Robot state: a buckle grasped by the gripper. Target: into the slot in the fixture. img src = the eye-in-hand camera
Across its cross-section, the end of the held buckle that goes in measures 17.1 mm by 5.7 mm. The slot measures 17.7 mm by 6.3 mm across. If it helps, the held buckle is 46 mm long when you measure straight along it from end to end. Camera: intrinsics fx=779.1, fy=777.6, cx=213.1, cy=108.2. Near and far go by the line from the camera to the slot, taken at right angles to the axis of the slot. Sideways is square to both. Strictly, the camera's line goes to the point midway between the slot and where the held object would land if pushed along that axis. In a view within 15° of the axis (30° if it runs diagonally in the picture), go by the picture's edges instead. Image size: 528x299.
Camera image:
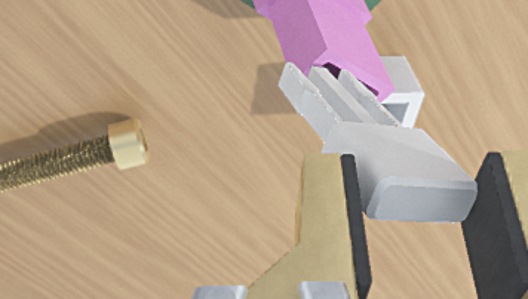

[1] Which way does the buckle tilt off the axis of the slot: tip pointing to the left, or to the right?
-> Left
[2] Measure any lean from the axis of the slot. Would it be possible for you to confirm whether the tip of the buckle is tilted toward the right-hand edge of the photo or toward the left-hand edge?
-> It is tilted toward the left-hand edge.
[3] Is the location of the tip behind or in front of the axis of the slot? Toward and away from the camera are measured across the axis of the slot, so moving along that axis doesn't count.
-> In front
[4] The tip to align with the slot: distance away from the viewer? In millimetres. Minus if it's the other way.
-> 8.9
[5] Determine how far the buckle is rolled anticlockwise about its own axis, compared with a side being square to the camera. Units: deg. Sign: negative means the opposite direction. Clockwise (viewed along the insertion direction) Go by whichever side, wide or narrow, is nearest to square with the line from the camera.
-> 35
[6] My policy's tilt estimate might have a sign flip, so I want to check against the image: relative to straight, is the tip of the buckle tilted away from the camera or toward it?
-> The tip is tilted away from the camera.
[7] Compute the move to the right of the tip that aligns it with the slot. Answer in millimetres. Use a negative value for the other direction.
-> 5.7
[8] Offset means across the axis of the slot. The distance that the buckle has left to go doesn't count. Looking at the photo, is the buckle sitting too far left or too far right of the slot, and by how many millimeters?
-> Too far left, 5.7 mm
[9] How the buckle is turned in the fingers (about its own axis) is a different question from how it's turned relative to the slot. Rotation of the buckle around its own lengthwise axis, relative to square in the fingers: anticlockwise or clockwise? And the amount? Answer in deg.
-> 17° clockwise
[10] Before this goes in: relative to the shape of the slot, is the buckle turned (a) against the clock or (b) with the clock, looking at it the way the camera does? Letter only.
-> a
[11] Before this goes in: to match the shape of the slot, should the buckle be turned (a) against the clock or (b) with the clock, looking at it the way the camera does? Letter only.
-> b
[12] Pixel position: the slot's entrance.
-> (345, 86)
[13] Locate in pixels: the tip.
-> (313, 77)
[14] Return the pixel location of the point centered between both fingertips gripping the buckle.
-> (409, 184)
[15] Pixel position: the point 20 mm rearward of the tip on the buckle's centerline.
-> (355, 124)
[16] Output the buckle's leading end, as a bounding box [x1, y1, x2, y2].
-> [277, 61, 348, 92]
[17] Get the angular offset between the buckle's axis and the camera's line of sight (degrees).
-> 38
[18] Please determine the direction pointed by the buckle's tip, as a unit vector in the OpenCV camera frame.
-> [-0.30, -0.49, 0.82]
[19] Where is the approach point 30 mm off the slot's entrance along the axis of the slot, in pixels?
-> (386, 185)
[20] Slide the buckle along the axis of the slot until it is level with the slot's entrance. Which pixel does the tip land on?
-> (310, 69)
